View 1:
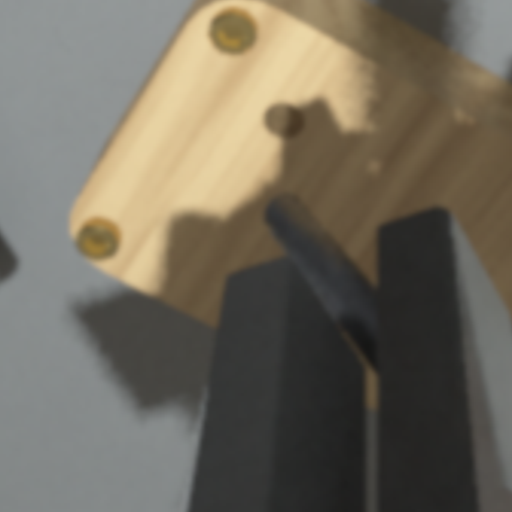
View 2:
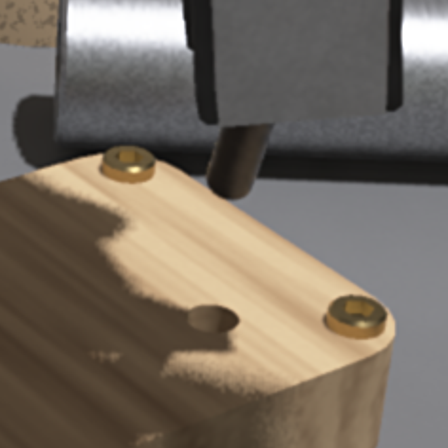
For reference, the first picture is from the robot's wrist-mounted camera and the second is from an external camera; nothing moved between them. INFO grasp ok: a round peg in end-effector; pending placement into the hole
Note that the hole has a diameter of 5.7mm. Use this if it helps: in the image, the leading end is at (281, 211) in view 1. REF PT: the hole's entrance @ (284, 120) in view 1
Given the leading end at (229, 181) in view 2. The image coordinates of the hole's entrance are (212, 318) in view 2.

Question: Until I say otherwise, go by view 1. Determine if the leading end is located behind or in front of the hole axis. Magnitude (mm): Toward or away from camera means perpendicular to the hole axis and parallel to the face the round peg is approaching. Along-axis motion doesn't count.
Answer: in front, 1 mm
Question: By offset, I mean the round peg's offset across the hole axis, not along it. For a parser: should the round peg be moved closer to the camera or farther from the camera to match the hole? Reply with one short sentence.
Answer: It should be moved farther from the camera.
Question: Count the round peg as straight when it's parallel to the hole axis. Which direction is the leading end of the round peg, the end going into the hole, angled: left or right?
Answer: left
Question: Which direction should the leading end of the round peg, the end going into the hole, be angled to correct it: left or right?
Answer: right
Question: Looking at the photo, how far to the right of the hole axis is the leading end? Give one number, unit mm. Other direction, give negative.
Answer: 2
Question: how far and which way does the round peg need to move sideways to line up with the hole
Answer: 2 mm left
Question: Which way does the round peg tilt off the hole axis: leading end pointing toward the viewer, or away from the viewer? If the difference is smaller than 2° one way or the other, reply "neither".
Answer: away
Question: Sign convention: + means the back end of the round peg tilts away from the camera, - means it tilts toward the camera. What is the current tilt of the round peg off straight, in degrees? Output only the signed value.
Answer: -22.4
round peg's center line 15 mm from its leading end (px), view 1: (333, 275)
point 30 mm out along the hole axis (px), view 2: (239, 58)
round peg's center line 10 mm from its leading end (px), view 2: (245, 131)
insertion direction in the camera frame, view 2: [-0.07, 0.87, 0.49]
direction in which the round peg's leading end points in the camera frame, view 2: [-0.12, 0.46, 0.88]
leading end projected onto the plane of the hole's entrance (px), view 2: (213, 331)
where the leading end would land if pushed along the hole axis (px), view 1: (301, 115)
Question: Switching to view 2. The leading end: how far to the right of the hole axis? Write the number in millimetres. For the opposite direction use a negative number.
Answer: 0
